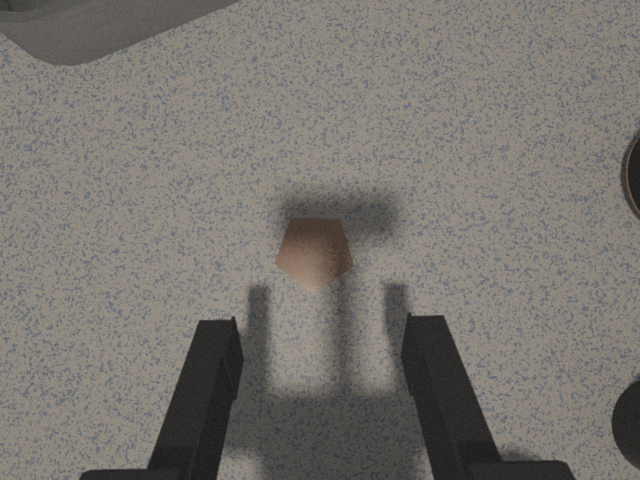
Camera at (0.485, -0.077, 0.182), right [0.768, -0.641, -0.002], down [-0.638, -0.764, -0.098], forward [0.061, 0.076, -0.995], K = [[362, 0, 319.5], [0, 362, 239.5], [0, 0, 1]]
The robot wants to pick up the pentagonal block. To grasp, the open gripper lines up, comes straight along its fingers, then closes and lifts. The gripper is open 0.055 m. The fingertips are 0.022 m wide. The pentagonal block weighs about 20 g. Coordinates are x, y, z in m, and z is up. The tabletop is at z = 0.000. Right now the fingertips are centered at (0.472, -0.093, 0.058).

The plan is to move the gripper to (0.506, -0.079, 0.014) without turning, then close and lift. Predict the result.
A finger hits the pentagonal block on the way in.

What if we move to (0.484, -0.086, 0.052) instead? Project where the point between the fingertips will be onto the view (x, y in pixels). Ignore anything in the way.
(333, 297)

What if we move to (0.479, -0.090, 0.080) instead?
(334, 325)

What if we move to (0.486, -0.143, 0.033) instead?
(429, 401)
